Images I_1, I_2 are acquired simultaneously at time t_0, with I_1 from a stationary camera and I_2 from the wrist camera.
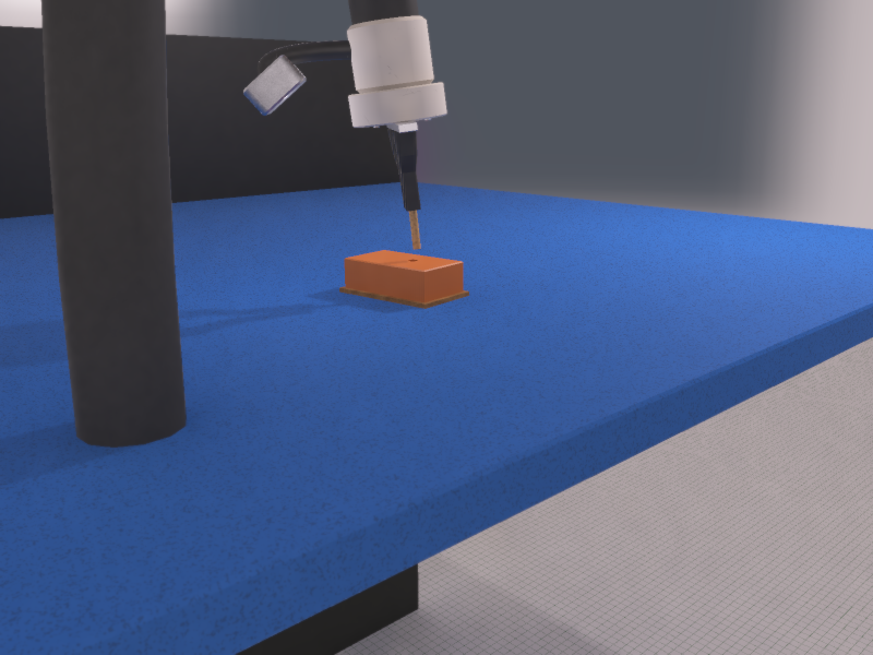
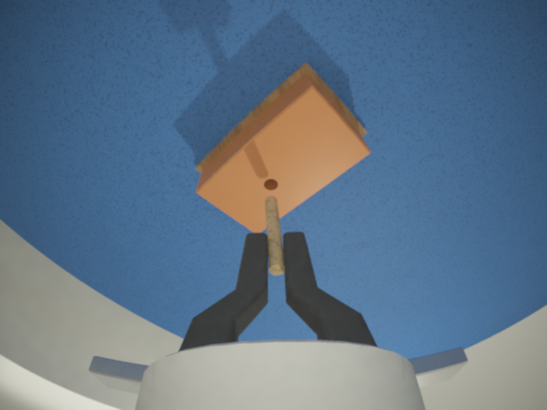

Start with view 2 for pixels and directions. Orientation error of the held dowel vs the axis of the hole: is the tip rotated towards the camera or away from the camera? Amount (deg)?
5° away
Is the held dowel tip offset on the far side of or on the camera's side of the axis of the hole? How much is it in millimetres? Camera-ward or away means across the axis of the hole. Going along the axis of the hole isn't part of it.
3 mm to the far side
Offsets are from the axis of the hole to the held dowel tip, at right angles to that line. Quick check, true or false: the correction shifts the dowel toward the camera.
True
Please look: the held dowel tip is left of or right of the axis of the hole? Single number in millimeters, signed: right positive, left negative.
0
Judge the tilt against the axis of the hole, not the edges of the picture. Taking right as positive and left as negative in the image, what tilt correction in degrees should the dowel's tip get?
2°
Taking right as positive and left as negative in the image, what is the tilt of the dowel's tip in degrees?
-2°
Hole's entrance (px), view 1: (412, 260)
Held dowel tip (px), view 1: (417, 248)
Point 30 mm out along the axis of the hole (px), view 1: (412, 223)
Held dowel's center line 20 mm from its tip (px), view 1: (414, 223)
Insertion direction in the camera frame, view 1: [0.00, 0.96, 0.27]
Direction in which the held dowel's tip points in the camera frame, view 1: [0.10, 0.97, 0.23]
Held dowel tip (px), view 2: (271, 200)
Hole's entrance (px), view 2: (271, 184)
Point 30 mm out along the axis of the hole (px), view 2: (271, 223)
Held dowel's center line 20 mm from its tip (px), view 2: (273, 225)
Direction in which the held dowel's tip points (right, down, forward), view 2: [-0.06, -0.57, 0.82]
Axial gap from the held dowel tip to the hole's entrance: 9 mm
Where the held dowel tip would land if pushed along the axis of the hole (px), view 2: (270, 189)
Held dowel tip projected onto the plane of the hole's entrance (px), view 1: (417, 260)
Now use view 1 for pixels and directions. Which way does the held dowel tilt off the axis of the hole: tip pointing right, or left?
Right
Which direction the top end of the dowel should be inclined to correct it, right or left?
It should be inclined to the right.
